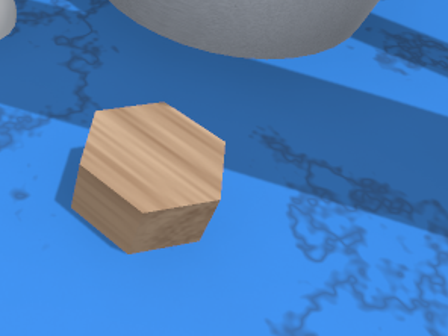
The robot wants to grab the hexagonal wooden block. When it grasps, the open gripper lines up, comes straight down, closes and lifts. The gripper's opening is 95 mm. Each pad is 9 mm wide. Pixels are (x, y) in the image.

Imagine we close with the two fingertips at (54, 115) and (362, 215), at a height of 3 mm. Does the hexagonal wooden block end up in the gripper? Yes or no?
No
